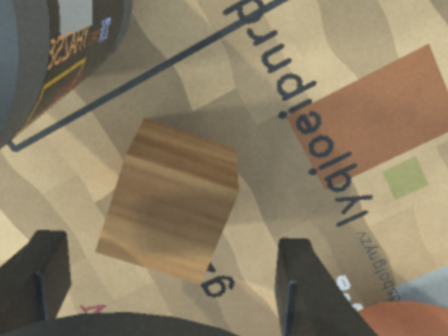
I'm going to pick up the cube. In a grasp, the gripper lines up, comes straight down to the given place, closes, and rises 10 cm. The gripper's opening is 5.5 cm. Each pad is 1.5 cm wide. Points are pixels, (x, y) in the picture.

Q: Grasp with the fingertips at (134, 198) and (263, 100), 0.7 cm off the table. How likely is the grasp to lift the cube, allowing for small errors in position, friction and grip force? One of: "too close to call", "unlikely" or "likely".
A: unlikely
